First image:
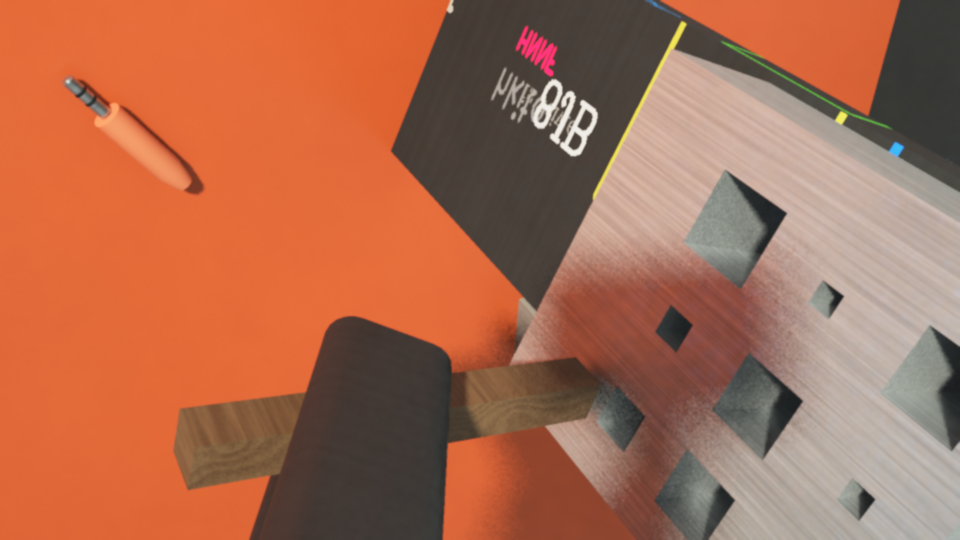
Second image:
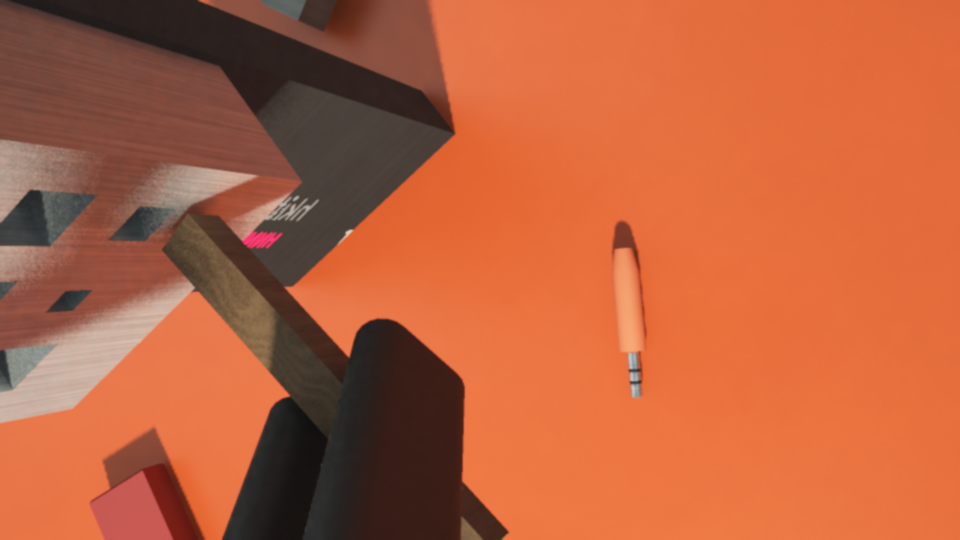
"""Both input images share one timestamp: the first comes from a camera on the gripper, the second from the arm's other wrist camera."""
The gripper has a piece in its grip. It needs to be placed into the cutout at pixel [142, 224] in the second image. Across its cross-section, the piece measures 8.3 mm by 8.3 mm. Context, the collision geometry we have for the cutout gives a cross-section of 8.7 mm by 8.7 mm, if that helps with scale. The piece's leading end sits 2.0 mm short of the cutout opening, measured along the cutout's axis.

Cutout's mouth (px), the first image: (620, 419)
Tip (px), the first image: (581, 387)
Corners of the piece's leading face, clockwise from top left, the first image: (575, 357), (601, 384), (586, 418), (562, 390)
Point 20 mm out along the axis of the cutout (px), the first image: (540, 422)
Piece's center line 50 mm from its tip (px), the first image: (341, 424)
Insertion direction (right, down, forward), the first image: [0.78, 0.08, 0.62]
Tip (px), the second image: (190, 232)
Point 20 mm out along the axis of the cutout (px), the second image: (205, 319)
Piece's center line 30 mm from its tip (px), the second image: (298, 352)
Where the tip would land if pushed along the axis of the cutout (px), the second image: (184, 223)
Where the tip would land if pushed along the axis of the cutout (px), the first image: (588, 387)
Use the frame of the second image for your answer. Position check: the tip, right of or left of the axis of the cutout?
Right
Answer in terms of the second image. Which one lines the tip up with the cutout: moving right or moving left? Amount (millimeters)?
Left, 5.9 mm
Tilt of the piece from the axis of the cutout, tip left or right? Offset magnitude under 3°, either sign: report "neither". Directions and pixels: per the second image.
Left
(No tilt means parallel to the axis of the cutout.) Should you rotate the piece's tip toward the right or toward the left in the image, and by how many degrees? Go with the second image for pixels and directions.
Toward the right, 7°
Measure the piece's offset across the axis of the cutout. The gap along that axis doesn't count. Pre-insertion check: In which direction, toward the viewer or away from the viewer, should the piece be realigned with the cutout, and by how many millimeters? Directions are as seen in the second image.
Toward the viewer, 8.0 mm
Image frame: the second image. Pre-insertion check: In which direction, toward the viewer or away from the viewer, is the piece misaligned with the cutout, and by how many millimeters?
Away from the viewer, 8.0 mm
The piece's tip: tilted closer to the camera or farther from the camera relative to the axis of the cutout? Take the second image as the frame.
Farther
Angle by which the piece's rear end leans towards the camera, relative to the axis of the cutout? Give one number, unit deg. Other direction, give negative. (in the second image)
4
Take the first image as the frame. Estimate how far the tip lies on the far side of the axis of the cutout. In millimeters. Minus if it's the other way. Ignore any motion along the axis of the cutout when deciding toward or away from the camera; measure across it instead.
7.9
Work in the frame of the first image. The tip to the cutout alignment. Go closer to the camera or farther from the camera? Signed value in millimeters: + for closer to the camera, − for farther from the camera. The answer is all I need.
7.9
